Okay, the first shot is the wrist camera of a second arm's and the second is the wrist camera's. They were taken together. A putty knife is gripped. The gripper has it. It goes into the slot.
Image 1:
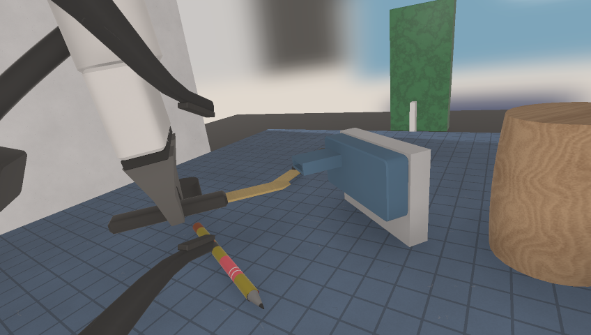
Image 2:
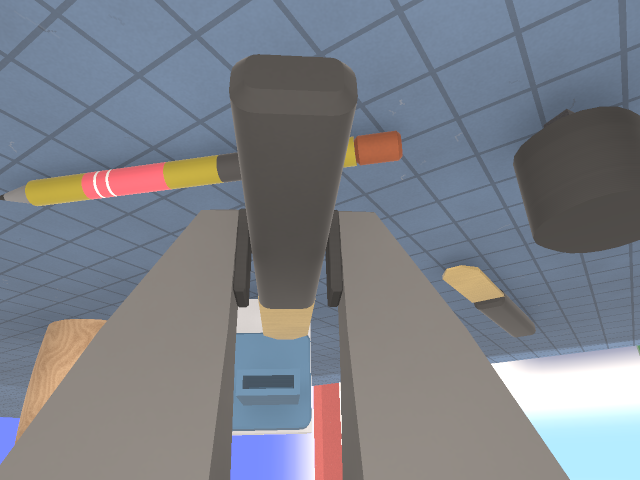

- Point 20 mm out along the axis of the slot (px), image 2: [266, 373]

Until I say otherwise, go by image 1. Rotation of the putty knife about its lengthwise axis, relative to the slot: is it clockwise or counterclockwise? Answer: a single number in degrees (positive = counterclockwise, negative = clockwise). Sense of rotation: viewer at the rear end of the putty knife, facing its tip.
0.0

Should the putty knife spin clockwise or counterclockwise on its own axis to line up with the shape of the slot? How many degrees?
0.0°
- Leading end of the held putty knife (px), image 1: [289, 182]
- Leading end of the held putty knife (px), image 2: [285, 338]

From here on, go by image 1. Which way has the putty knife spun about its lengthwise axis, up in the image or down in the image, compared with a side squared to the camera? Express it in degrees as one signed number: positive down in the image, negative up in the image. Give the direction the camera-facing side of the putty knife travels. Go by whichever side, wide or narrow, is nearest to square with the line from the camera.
22.4
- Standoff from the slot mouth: 0.7 cm

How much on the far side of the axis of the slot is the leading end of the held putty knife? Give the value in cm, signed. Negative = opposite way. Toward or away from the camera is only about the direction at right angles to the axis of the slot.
1.2

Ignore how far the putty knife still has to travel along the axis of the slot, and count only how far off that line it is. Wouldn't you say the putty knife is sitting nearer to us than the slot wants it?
No

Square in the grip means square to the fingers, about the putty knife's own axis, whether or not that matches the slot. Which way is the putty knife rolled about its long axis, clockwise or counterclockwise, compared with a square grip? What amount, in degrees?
0.0°
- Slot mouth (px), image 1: [297, 165]
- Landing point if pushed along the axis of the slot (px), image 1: [296, 180]
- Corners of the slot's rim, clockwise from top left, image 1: [292, 159], [301, 165], [302, 171], [293, 165]
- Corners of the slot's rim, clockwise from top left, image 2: [242, 375], [293, 374], [293, 388], [242, 389]
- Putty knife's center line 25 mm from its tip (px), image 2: [286, 320]
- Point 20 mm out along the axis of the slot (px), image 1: [274, 170]
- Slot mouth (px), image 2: [268, 381]

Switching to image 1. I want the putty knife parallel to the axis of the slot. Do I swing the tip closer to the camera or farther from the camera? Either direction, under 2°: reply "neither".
neither
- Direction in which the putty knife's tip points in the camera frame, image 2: [-0.08, 0.44, 0.89]
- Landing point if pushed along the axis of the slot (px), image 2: [285, 342]
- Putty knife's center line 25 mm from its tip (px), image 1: [260, 189]

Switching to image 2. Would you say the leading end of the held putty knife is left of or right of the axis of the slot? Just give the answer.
Right

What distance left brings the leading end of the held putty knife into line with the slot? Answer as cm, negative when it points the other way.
0.6

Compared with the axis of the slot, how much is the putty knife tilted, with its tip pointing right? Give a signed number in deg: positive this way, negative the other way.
-0.7

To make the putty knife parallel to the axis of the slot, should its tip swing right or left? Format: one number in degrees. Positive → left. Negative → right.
-0.7

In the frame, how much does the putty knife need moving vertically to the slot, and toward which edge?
16 mm, toward the bottom edge

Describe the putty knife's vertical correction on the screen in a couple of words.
Move it down
